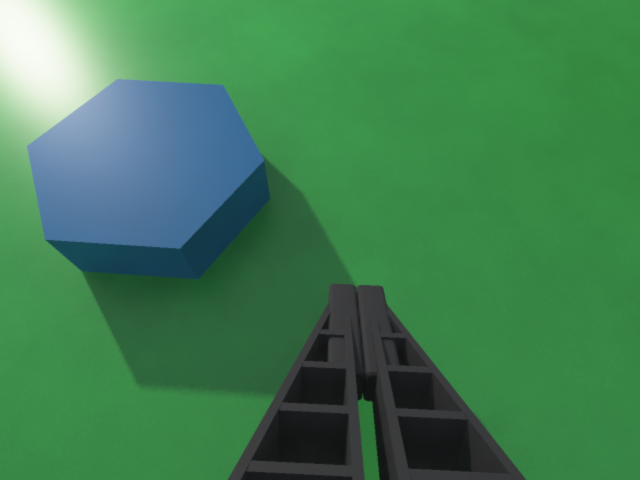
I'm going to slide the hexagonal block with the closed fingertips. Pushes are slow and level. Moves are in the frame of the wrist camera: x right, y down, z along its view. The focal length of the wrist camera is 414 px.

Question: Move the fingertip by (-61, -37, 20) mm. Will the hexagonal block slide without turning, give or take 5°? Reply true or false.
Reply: true

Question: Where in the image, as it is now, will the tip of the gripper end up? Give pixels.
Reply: (177, 181)

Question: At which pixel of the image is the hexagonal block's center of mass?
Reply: (155, 173)

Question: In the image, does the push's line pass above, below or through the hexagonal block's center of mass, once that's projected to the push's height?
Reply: Through it
